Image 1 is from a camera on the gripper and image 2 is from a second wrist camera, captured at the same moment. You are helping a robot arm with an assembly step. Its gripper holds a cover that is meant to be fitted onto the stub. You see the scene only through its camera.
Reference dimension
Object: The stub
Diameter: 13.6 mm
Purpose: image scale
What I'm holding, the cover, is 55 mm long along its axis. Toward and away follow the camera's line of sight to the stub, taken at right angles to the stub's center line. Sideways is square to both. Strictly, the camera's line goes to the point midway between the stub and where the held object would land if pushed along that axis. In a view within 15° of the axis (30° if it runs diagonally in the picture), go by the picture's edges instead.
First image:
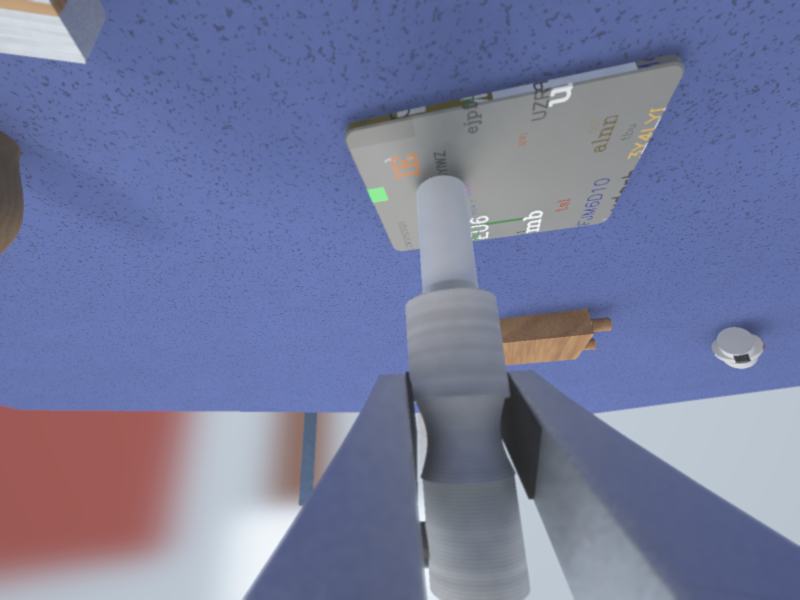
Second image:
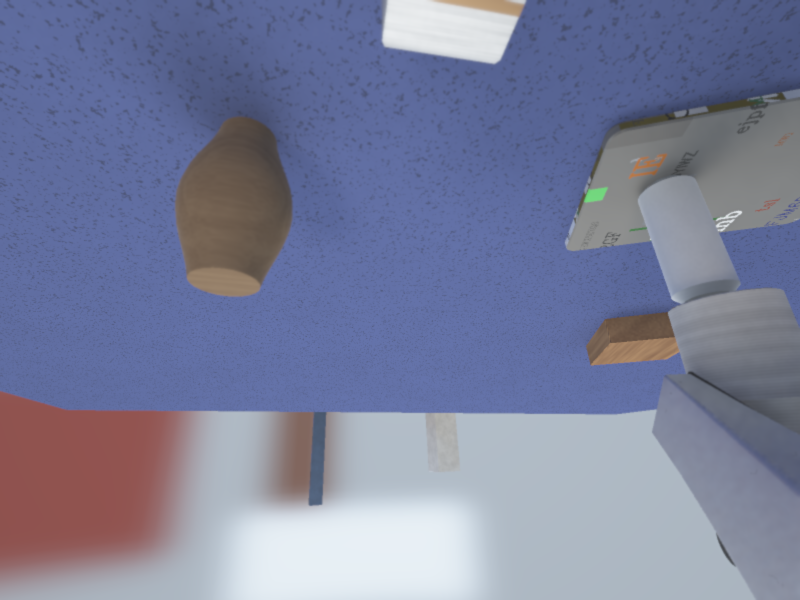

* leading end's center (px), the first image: x=450, y=302
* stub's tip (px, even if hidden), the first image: x=450, y=298
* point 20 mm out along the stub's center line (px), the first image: x=458, y=381
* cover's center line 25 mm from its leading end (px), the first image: x=461, y=416
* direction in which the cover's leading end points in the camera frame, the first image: [-0.05, -0.94, 0.33]
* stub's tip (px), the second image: x=707, y=298
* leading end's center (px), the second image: x=721, y=302
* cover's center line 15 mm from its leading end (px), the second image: x=744, y=368
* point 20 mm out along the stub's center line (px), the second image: x=739, y=381
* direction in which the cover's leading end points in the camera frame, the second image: [-0.05, -0.94, 0.33]
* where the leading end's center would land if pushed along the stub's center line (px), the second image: x=717, y=292
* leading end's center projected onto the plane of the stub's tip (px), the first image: x=449, y=292
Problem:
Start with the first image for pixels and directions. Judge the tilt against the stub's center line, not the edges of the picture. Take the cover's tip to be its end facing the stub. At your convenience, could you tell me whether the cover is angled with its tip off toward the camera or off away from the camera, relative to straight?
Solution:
Toward
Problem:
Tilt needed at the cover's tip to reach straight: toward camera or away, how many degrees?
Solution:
Away, 4°
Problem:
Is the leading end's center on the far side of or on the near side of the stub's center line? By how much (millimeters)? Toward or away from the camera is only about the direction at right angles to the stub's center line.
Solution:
near side, 4 mm
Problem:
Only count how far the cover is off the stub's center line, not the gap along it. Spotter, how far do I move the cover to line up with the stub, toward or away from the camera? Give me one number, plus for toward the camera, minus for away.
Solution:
-4 mm
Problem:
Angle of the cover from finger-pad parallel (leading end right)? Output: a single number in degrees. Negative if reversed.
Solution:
-1
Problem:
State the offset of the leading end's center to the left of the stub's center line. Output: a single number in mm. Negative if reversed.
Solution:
0
